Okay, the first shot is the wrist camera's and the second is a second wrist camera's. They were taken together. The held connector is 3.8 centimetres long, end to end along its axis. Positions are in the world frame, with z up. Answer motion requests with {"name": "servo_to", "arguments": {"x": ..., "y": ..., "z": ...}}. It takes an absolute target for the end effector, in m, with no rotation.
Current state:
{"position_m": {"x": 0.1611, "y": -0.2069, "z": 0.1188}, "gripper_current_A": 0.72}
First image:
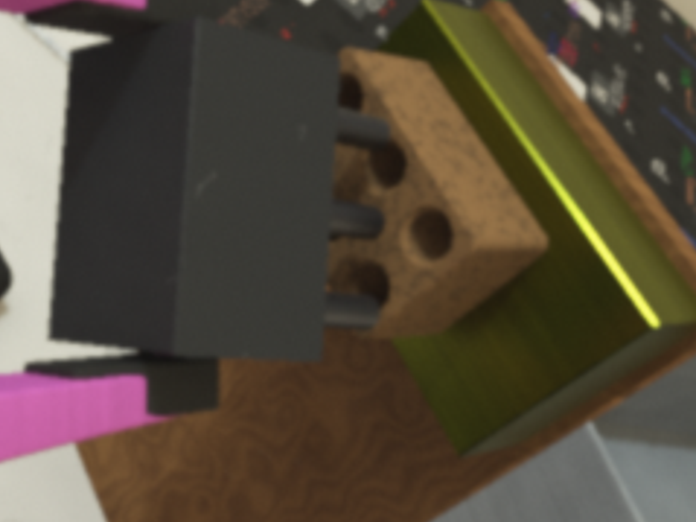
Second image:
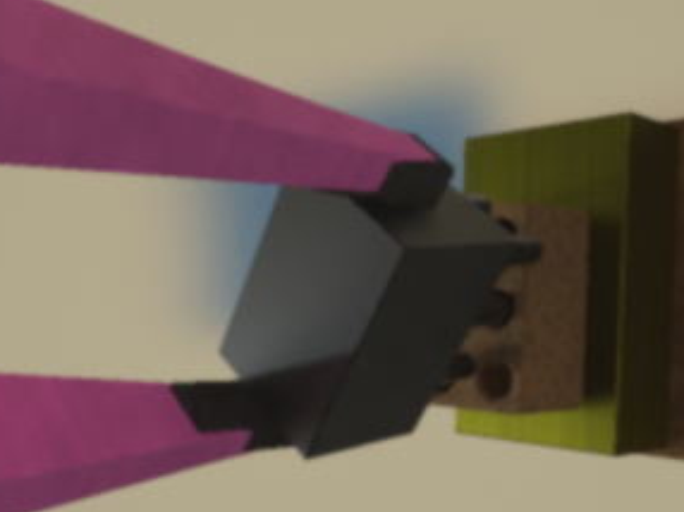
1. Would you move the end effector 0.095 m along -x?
{"name": "servo_to", "arguments": {"x": 0.0661, "y": -0.2069, "z": 0.1188}}
